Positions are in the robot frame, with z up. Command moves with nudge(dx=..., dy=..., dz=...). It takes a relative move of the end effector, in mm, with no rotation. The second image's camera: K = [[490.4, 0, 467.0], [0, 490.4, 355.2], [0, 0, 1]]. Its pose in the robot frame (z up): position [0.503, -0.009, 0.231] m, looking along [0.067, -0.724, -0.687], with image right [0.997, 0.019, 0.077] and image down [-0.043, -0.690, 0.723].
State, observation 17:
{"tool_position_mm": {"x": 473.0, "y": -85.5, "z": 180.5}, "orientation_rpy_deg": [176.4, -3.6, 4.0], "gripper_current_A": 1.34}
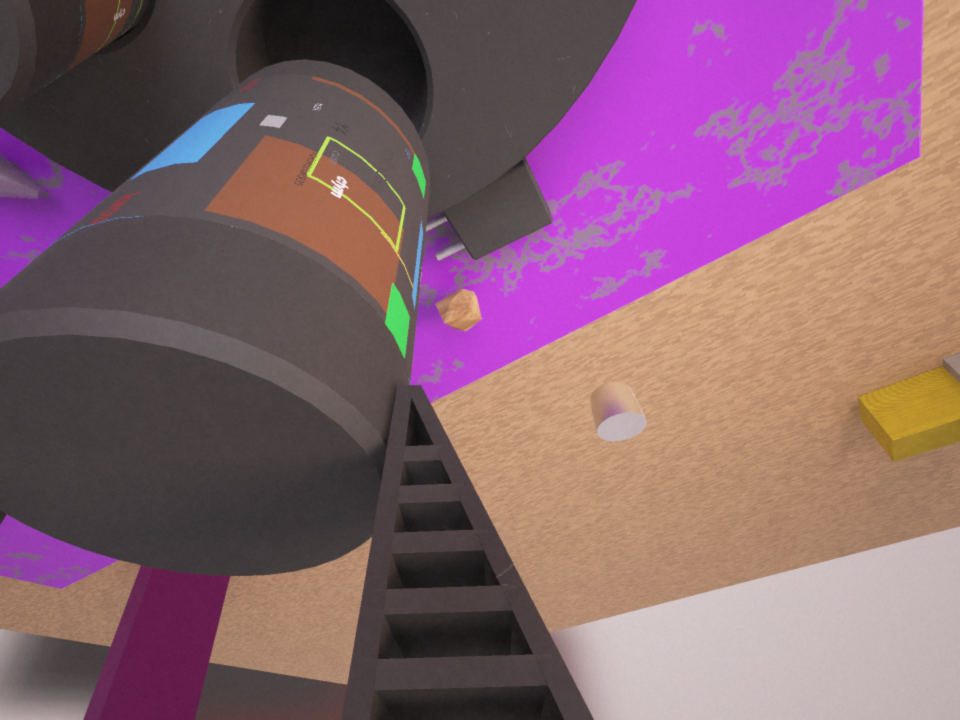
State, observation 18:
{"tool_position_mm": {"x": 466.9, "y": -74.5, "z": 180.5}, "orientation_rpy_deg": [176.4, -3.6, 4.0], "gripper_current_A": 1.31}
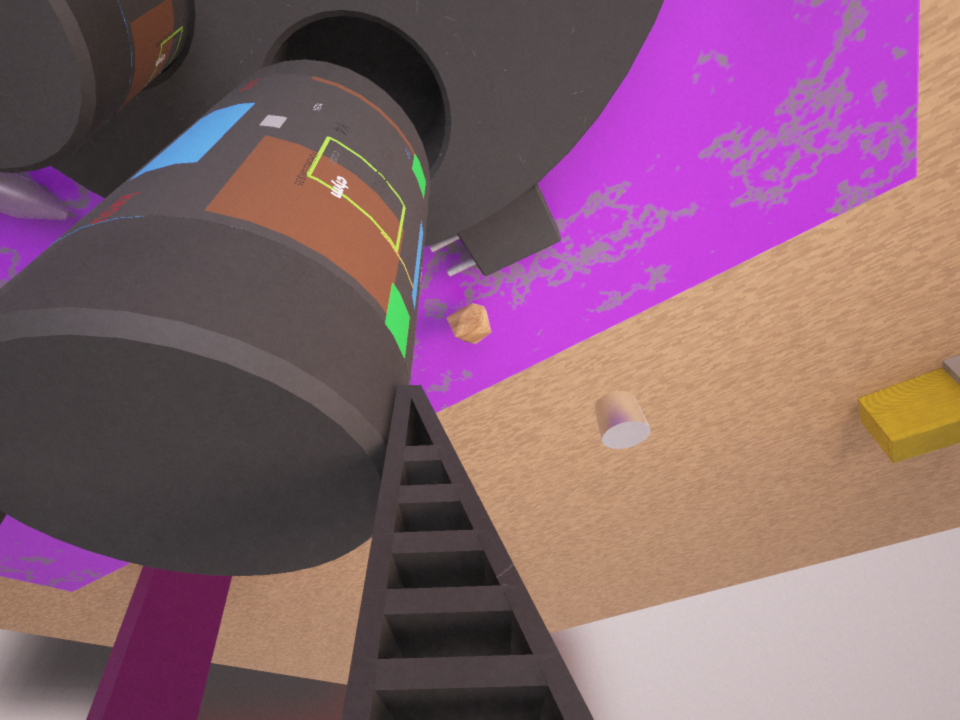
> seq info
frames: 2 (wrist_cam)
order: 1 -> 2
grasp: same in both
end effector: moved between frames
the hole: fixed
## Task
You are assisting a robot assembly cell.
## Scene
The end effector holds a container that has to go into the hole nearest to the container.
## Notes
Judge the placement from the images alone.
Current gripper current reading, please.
1.31 A
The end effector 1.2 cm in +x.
nudge(dx=12.0, dy=0.0, dz=0.0)
